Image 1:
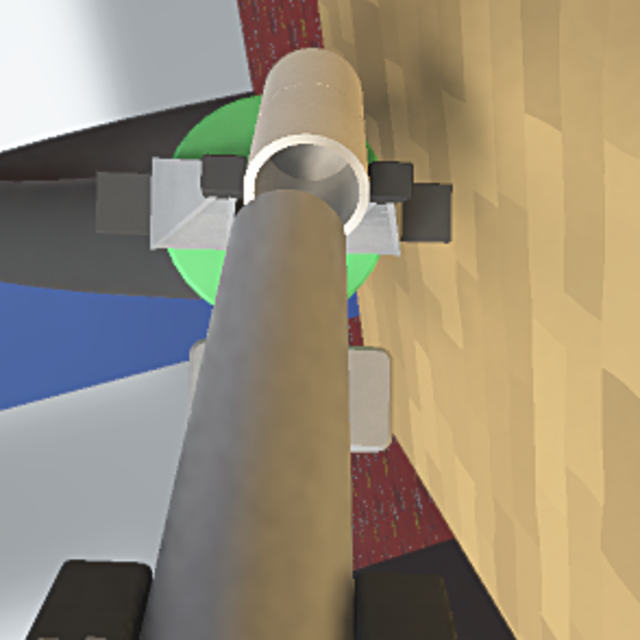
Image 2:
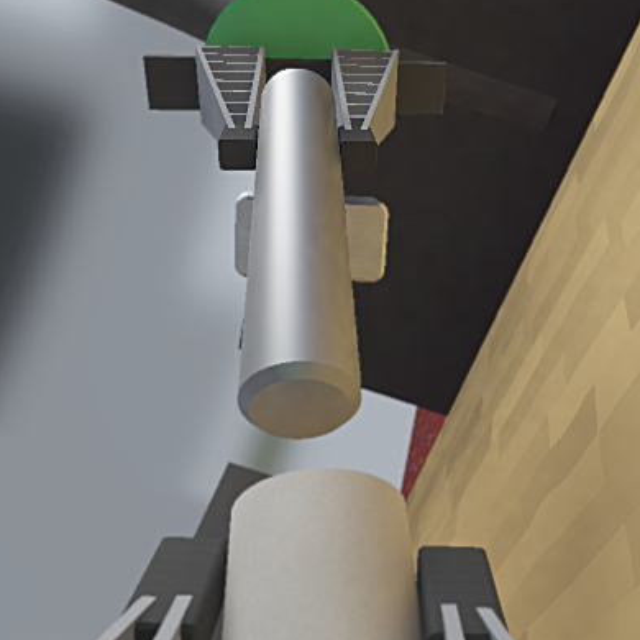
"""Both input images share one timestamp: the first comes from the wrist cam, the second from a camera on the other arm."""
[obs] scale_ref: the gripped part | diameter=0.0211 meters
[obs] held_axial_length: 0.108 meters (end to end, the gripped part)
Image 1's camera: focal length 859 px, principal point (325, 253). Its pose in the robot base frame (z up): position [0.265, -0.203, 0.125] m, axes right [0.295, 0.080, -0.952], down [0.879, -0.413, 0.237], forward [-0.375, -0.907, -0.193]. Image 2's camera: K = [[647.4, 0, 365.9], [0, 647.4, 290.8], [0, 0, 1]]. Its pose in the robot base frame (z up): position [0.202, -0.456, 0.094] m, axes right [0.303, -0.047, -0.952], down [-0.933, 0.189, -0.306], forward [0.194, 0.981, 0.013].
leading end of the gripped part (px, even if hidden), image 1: (288, 236)
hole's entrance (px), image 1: (306, 193)
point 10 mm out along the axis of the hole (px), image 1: (304, 216)
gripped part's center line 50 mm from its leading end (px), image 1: (270, 419)
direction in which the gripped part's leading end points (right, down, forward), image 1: [0.01, -0.50, 0.87]
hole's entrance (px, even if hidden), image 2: (319, 514)
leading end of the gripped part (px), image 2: (300, 410)
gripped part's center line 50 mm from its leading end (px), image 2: (299, 226)
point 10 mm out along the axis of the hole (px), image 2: (317, 455)
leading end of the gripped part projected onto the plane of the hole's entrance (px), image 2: (300, 515)
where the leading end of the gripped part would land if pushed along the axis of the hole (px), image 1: (292, 191)
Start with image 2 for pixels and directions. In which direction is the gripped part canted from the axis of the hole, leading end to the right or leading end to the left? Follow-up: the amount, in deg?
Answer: 0°
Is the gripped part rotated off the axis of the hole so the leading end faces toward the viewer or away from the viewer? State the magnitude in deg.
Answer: 0°
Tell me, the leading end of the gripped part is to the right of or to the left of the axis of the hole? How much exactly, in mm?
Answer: left, 3 mm
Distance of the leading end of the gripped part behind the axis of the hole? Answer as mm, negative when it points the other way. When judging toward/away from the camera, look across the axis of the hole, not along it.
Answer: 0
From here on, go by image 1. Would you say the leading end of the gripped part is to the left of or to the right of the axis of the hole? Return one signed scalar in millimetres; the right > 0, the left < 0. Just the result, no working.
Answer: -3
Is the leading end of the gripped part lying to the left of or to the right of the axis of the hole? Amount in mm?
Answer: left, 3 mm
